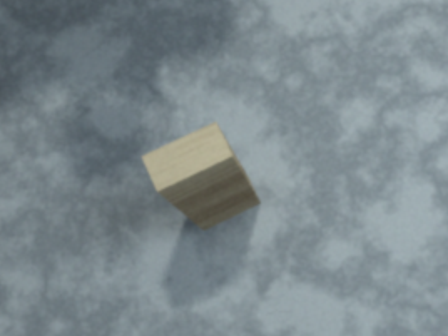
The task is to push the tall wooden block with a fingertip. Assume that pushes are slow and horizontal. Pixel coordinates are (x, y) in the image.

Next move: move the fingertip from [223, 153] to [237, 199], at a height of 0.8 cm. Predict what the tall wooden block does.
It slides, and turns clockwise by about 35° (seen from above).
